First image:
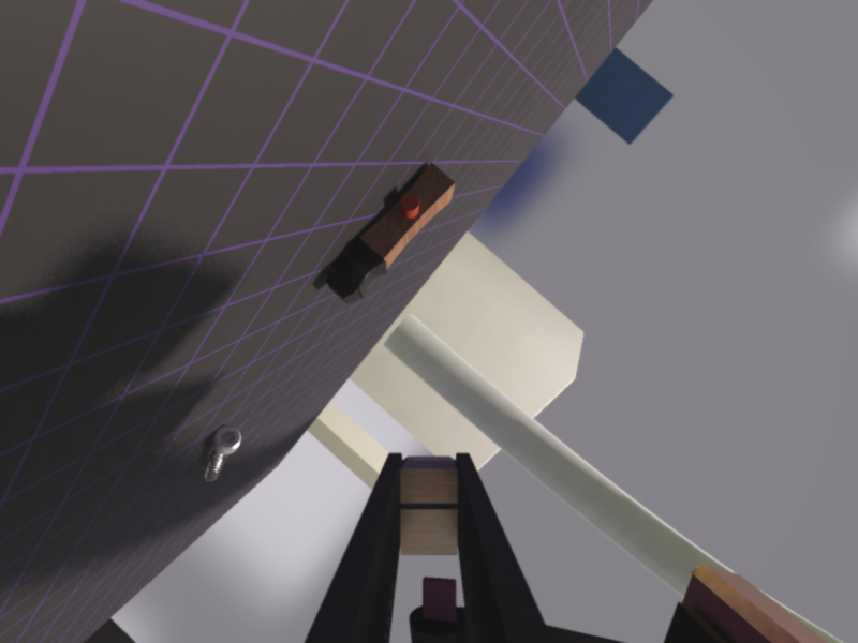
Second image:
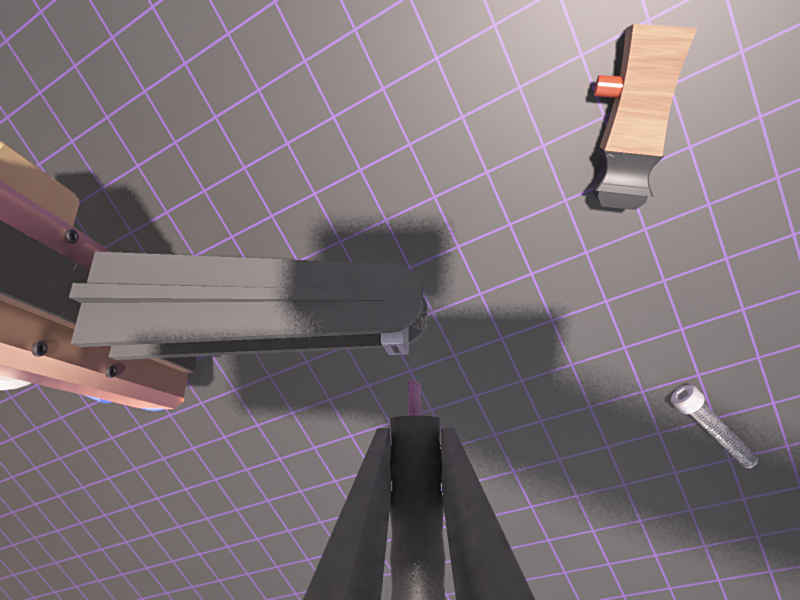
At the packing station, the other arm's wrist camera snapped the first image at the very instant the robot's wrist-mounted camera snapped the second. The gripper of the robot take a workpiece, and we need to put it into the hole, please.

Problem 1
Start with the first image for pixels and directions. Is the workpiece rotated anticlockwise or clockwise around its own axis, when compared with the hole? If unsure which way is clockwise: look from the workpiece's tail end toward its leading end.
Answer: anticlockwise

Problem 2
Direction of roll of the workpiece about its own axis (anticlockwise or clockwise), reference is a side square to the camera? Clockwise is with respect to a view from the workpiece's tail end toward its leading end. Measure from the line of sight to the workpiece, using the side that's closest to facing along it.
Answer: anticlockwise

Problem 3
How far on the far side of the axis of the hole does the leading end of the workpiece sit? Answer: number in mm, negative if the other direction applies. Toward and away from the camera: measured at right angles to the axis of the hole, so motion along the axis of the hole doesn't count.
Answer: 6.3

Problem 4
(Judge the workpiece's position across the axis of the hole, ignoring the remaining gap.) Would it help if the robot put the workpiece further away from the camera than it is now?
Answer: No

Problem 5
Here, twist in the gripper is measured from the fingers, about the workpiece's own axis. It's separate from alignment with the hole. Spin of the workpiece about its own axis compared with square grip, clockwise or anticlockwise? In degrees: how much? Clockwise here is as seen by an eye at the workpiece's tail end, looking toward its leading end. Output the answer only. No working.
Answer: anticlockwise, 15°

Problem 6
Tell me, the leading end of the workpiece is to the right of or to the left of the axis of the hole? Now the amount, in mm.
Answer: right, 2.8 mm

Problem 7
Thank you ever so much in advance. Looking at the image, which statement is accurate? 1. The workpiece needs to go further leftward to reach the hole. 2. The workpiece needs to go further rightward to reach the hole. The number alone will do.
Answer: 1

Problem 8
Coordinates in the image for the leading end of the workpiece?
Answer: [439, 579]

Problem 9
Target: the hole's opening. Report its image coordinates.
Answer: [428, 549]

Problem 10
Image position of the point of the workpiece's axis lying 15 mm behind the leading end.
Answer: [439, 633]

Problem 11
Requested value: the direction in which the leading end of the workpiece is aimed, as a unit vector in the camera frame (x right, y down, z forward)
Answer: [0.00, -1.00, -0.05]

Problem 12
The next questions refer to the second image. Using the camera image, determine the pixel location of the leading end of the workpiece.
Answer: [414, 382]

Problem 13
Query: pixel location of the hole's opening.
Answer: [395, 349]

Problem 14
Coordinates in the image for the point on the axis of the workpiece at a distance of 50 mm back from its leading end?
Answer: [417, 566]

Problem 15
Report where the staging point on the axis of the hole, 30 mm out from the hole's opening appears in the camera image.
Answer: [395, 448]

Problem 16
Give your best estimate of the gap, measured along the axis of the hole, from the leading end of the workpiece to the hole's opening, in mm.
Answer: 11.1 mm

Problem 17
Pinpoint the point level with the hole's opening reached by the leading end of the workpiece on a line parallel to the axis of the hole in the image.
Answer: [414, 346]

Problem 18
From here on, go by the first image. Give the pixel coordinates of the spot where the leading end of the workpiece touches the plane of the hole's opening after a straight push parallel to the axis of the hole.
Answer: [439, 539]
